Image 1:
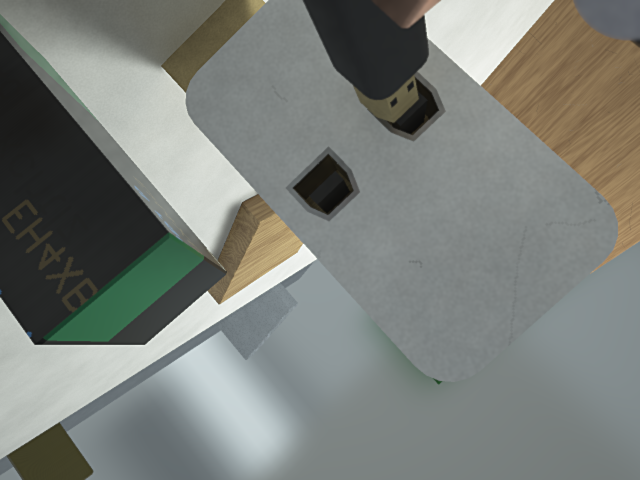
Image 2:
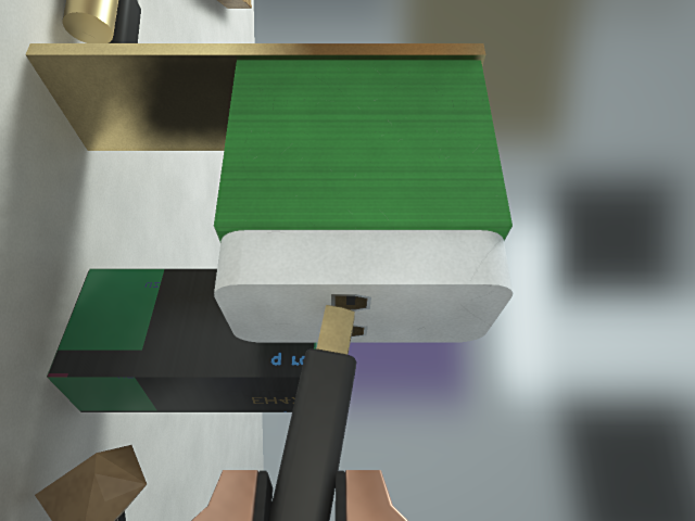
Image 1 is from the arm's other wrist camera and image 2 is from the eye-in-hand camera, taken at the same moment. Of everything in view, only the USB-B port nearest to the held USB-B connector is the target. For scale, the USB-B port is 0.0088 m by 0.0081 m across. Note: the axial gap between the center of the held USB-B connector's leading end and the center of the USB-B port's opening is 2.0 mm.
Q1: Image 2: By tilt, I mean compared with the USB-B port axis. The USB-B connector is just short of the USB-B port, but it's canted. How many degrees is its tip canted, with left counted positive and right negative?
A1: -10°
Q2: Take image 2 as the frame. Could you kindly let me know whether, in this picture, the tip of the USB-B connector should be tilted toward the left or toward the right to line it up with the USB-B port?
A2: The tip should be tilted toward the left.
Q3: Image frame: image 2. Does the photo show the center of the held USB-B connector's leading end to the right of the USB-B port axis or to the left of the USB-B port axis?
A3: Left
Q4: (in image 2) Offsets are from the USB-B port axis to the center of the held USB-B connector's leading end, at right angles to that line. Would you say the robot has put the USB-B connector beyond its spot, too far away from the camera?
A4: Yes
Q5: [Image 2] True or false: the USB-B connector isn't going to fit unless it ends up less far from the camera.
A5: True
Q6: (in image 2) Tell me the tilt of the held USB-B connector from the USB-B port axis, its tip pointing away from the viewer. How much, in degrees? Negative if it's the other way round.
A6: 0
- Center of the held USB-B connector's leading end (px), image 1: (391, 98)
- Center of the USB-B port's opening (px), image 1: (409, 107)
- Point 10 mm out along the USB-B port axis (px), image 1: (410, 82)
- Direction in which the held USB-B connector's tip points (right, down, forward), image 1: [0.30, 0.22, 0.93]
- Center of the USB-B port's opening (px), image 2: (351, 303)
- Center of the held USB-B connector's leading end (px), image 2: (340, 312)
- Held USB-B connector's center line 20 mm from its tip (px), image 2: (325, 390)
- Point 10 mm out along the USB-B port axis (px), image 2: (351, 340)
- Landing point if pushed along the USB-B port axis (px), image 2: (340, 305)
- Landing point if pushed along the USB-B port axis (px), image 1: (391, 103)
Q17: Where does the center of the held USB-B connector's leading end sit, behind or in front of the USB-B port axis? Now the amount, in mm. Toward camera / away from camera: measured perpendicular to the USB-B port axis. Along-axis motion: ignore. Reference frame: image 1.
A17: Behind, 0.8 mm
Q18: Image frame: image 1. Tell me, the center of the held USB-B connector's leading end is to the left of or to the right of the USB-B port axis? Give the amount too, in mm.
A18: Left, 3.0 mm
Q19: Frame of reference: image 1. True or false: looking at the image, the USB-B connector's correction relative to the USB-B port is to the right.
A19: True
